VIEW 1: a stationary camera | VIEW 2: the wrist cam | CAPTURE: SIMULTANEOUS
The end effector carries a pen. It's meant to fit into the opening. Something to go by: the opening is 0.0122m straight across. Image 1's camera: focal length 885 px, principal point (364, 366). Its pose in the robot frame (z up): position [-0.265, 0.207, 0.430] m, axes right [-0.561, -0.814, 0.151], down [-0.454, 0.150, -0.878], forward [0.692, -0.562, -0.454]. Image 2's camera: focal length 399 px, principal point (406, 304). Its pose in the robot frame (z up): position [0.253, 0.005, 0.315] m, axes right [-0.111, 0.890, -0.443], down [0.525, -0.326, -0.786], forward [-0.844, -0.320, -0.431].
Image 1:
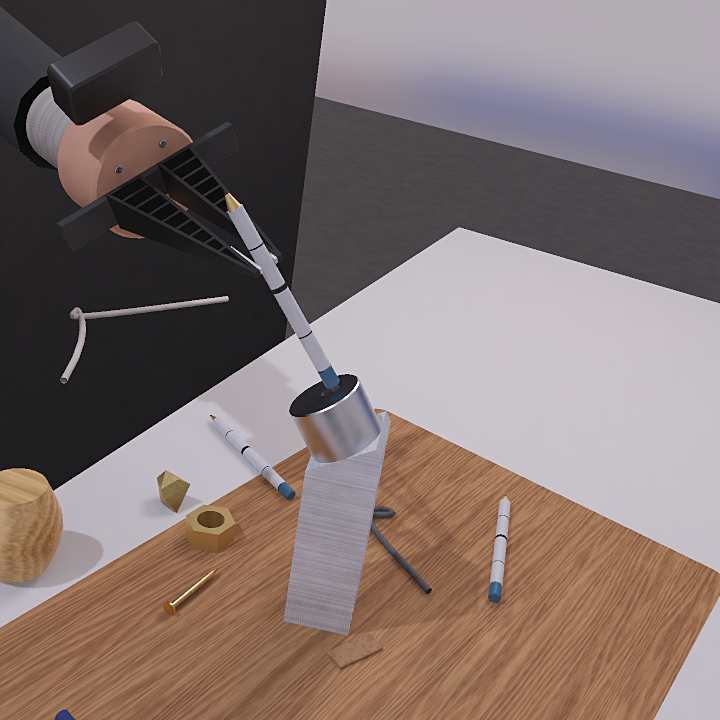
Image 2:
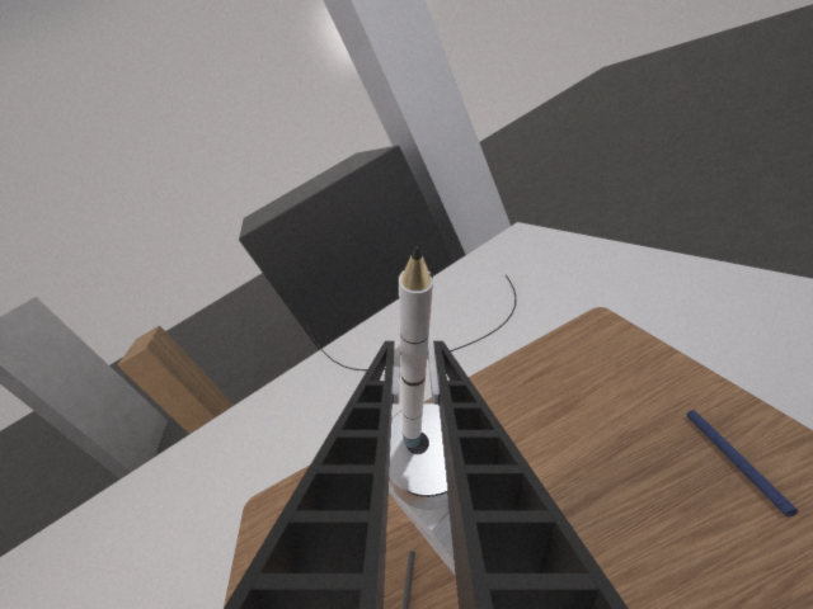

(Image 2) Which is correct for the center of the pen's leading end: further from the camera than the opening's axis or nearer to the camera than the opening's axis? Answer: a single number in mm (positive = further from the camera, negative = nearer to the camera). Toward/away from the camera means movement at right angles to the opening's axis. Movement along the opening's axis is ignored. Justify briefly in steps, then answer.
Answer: Image 2: leading end at (411, 439), opening at (417, 442)
Image 1: leading end at (333, 385), opening at (330, 390)
Let g be the gap along the axis, d the offset away from image 2's camera, and s the offset to the right in image 2
s ≈ -2.9 mm
In image 2 it looks 2.1 mm out along the axis: 0.3 g + 0.95 d + 0.02 s = 2.1
In image 1 it looks 2.3 mm out along the axis: 0.93 g - 0.31 d - 0.18 s = 2.3
Solving: g = 2.4 mm, d = 1.5 mm
=> 1.5
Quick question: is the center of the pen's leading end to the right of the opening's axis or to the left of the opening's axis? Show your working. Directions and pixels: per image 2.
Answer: Leading end at (411, 439), opening at (417, 442)
Gap along the axis ≈ 2.4 mm
Pushed straight in, it lands at (411, 440)
Its miss has a component of 5.7 px to the left
Scale that way ≈ 1.93 px/mm
Offset = 5.7 / 1.93 = 3.0 mm
=> Left
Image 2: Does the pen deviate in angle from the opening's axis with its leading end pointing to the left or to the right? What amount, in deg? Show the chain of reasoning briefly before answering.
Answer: Leading end at (411, 439)
50 mm back along its center line: (412, 397)
If it were straight, that would be at (405, 400)
The difference has a component of 7.9 px to the right
At about 2.41 px/mm, that's 7.9 / 2.41 = 3.3 mm
Its rear end leans asin(3.3 / 50) = 4° that way, so its leading end points to the left
=> Left, 4°
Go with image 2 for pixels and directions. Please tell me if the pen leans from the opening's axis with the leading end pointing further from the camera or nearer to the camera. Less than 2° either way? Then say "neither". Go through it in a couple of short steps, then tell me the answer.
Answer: If it were straight, the pen would be seen about 18° from end-on
It's seen about 19° from end-on
Its rear end leans 19 - 18 = 1° further from the camera, so its leading end points nearer to the camera
=> neither
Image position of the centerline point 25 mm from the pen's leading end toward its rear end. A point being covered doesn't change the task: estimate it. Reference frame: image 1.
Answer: (314, 351)
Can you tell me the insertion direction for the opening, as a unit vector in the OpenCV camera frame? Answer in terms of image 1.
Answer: [0.40, 0.85, 0.35]
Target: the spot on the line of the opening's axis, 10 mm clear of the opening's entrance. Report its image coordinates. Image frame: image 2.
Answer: (417, 436)
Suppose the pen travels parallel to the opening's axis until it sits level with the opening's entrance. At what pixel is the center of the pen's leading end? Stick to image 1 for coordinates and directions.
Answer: (335, 388)
